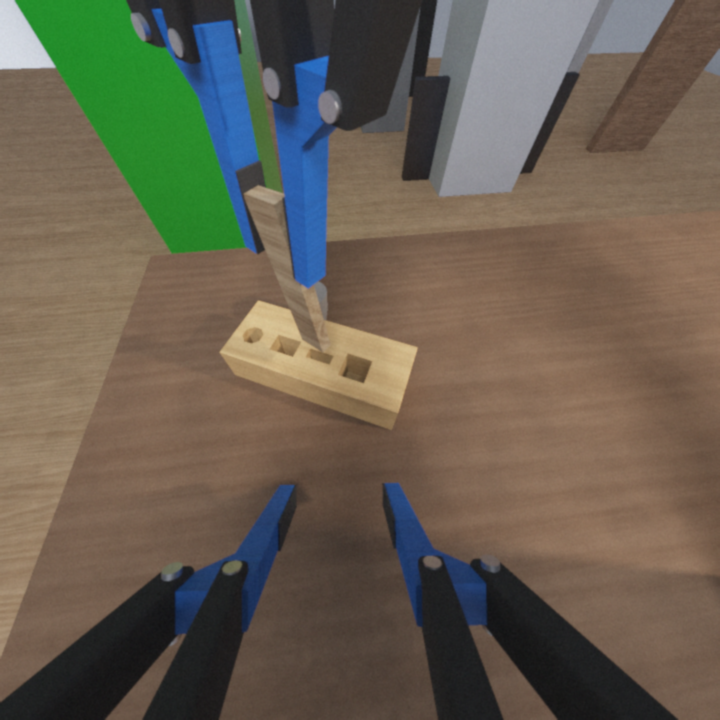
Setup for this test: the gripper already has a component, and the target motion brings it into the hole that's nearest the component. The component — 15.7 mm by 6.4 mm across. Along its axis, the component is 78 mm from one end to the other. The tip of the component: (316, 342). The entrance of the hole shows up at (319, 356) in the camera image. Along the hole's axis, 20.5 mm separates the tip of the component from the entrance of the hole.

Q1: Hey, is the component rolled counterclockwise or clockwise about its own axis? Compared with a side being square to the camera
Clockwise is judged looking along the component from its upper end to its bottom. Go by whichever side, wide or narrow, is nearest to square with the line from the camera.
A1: Counterclockwise
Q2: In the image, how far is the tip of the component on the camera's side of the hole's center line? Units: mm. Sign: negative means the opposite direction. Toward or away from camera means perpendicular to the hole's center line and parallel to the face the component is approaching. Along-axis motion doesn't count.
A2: 4.0
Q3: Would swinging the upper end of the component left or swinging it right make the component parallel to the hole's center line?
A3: Right
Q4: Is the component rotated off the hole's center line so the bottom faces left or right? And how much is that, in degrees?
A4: Right, 6 degrees
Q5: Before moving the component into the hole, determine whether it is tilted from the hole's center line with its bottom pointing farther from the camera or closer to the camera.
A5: Closer
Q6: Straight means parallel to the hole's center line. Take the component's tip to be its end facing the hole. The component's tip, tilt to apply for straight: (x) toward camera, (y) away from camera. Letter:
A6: y
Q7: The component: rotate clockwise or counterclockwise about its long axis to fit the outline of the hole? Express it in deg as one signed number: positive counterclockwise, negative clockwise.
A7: 19
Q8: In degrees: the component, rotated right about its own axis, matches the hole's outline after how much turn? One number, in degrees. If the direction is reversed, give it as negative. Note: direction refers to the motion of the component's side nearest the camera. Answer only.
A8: 19
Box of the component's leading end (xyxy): [302, 332, 330, 352]
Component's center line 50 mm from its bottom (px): (289, 265)
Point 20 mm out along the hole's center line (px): (316, 336)
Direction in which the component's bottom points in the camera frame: [0.11, 0.58, 0.81]
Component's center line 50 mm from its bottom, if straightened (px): (303, 268)
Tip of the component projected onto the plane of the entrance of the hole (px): (319, 361)
